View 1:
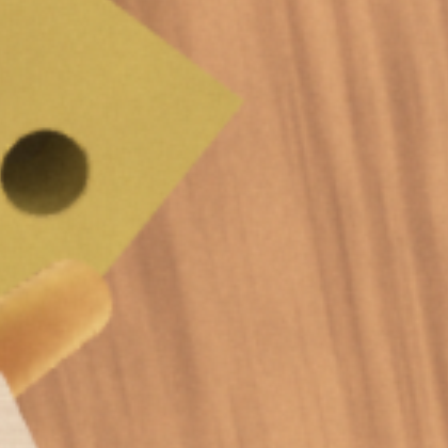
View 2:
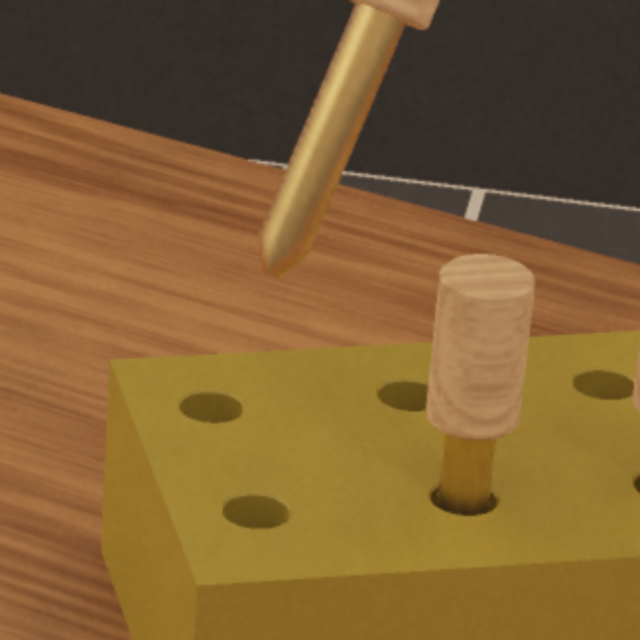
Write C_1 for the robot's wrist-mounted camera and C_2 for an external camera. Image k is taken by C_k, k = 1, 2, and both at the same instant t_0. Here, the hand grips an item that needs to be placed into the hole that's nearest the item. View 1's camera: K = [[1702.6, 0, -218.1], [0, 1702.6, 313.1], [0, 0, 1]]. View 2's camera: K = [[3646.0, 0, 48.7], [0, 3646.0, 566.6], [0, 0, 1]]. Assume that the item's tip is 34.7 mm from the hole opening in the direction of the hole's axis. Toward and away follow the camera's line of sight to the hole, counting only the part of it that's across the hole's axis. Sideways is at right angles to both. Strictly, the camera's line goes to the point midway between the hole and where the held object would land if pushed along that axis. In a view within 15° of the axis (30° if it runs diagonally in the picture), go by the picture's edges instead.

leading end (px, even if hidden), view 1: (89, 286)
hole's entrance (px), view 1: (44, 173)
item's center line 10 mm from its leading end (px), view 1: (44, 319)
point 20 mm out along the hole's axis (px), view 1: (76, 224)
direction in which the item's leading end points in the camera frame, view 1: [0.51, -0.27, 0.81]
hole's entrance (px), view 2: (256, 510)
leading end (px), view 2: (270, 274)
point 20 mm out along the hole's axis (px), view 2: (265, 380)
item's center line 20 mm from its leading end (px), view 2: (330, 132)
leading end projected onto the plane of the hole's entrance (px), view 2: (254, 503)
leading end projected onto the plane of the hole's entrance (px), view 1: (32, 187)
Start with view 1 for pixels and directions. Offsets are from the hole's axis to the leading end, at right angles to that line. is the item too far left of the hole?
yes
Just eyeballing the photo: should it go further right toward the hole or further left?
It should go further right.
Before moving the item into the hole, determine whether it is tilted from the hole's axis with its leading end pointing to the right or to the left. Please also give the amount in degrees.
26 degrees right
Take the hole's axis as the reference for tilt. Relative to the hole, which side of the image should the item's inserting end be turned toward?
Left
